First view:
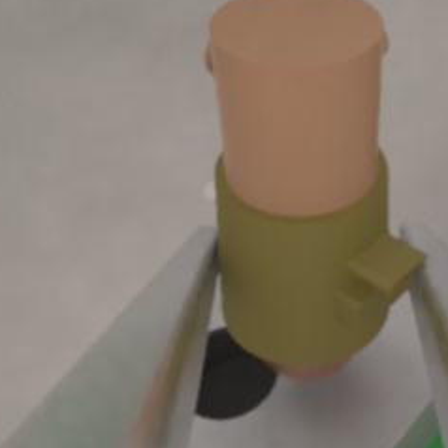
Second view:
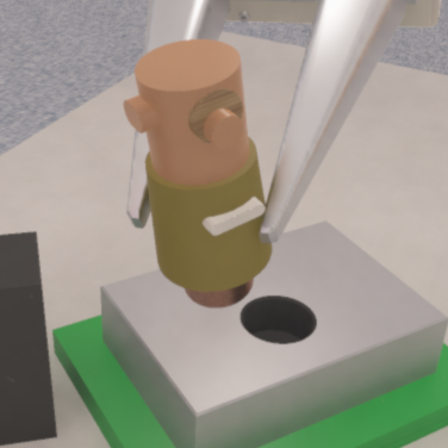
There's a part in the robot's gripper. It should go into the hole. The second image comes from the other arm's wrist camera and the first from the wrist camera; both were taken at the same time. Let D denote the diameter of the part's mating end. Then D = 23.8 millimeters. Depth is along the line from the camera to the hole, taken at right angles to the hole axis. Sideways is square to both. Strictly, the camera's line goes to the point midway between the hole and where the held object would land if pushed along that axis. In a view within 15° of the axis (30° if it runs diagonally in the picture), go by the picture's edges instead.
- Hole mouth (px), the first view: [226, 371]
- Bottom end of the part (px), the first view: [307, 342]
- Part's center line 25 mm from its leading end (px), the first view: [305, 269]
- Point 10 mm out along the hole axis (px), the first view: [218, 351]
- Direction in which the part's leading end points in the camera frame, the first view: [-0.03, 0.74, 0.67]
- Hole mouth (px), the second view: [278, 318]
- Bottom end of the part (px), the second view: [219, 284]
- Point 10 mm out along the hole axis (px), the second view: [280, 295]
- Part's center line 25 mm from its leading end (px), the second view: [211, 228]
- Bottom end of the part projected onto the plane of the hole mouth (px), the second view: [218, 306]
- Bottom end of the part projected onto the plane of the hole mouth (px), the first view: [312, 361]
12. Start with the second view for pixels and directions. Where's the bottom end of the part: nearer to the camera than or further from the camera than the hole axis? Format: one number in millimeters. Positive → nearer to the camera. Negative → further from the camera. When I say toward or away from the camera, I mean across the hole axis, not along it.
-4.3
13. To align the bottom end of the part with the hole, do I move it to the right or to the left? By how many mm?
21.1 mm right
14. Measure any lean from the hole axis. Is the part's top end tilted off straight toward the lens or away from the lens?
Toward the lens, 8 degrees.
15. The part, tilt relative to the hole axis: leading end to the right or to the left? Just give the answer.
Right
